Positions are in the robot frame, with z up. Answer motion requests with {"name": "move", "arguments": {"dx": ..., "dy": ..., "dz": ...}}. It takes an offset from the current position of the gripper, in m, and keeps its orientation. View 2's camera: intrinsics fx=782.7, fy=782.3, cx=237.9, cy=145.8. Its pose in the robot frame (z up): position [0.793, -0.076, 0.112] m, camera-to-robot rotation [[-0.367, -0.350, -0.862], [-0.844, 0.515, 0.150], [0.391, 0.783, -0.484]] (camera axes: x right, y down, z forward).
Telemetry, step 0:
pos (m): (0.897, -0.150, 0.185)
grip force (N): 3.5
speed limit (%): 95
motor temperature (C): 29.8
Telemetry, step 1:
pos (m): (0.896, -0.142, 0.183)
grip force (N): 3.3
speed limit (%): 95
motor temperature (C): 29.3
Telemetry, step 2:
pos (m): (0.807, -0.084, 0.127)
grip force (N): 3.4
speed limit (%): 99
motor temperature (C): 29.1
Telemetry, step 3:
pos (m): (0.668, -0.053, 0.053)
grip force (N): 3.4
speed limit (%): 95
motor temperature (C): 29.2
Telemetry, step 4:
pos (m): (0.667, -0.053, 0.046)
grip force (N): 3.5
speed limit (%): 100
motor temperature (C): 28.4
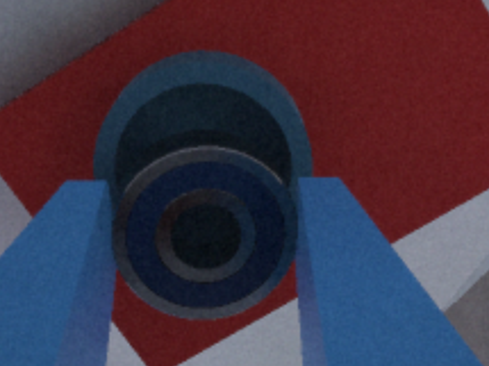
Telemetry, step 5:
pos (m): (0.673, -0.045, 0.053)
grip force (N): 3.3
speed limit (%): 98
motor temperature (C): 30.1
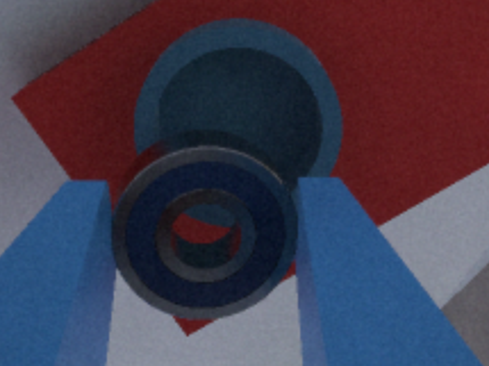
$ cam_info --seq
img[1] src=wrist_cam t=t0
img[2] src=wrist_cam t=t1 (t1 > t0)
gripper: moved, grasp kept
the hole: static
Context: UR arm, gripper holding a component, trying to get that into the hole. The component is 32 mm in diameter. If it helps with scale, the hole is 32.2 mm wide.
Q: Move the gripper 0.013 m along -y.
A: {"name": "move", "arguments": {"dx": 0.000, "dy": -0.013, "dz": 0.000}}
